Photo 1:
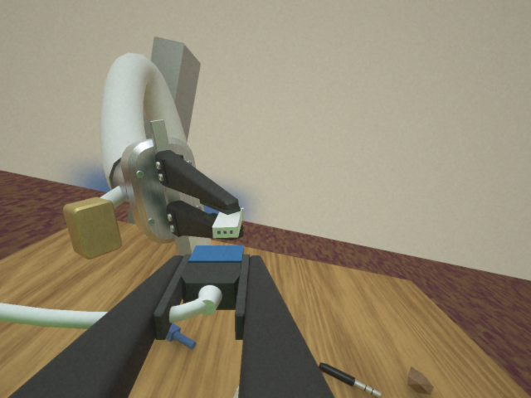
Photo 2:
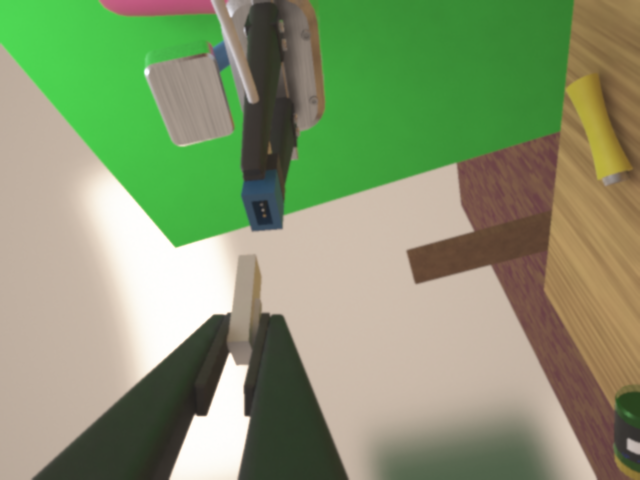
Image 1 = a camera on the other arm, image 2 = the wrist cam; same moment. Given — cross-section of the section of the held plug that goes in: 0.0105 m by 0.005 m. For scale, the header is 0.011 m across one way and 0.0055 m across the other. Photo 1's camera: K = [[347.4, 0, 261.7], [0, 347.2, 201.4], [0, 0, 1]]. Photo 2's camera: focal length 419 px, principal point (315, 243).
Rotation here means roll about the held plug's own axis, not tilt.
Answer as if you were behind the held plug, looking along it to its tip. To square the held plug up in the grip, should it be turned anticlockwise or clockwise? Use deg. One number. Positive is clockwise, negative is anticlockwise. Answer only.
6
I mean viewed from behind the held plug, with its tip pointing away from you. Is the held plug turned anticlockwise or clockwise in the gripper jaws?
anticlockwise
